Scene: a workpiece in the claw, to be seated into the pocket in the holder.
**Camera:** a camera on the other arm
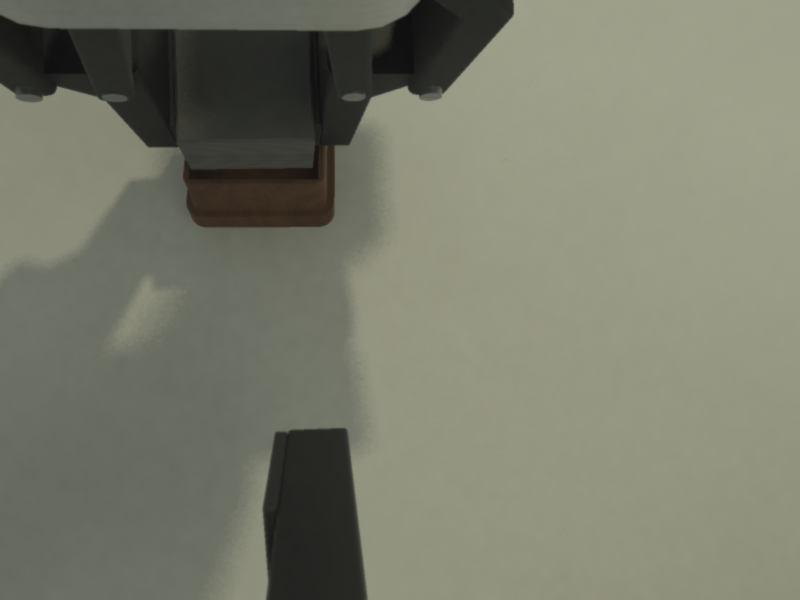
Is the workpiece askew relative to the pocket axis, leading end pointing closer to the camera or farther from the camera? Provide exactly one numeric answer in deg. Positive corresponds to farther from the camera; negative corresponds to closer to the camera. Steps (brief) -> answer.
If it were straight, the workpiece would be seen about 36° from end-on
It's seen about 18° from end-on
Its upper end leans 36 - 18 = 18° closer to the camera, so its leading end points farther from the camera
Final answer: +18
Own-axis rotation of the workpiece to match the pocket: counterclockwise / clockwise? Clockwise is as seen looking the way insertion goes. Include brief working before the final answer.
Across its leading end, its midline runs from [192, 111] to [307, 110]
Matched to the pocket, that would run from [192, 108] to [308, 113]
So it's rolled about 3° counterclockwise
Final answer: Clockwise
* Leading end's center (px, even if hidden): [250, 110]
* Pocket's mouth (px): [256, 124]
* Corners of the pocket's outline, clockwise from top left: [197, 72], [319, 73], [318, 179], [188, 179]
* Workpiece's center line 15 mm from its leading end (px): [247, 91]
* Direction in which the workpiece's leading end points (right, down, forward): [-0.13, 0.07, 0.99]
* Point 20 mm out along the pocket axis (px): [245, 78]
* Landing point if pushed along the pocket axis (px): [254, 127]
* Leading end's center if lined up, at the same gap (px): [252, 107]
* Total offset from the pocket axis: 1.0 mm
